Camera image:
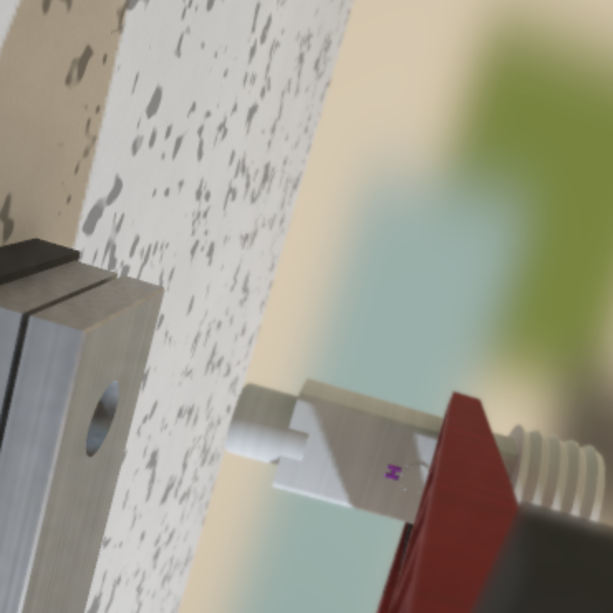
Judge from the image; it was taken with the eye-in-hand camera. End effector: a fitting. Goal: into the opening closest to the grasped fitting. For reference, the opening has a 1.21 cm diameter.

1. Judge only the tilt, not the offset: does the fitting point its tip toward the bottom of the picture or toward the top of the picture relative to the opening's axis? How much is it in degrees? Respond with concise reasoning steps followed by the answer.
Tip at (236, 416)
50 mm back along its center line: (553, 504)
If it were straight, that would be at (553, 504)
The difference has a component of 0.0 px toward the bottom of the picture
At about 6.43 px/mm, that's 0.0 / 6.43 = 0.0 mm
Its tail end leans asin(0.0 / 50) = 0° that way
Final answer: 0°
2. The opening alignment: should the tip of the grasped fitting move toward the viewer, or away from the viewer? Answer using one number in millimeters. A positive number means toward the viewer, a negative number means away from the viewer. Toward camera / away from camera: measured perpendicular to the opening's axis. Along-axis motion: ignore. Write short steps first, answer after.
Tip at (236, 416), opening at (103, 418)
Gap along the axis ≈ 20.0 mm
Pushed straight in, it lands at (98, 377)
Its miss has a component of 18.1 px toward the viewer
Scale that way ≈ 1.81 px/mm
Offset = 18.1 / 1.81 = 10.0 mm
Final answer: -10.0
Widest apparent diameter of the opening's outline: 80 px
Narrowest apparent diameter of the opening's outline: 20 px
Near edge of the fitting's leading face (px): (232, 414)
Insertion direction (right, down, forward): [-0.94, -0.29, -0.16]
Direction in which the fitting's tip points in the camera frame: [-0.94, -0.29, -0.16]
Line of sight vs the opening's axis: 76°
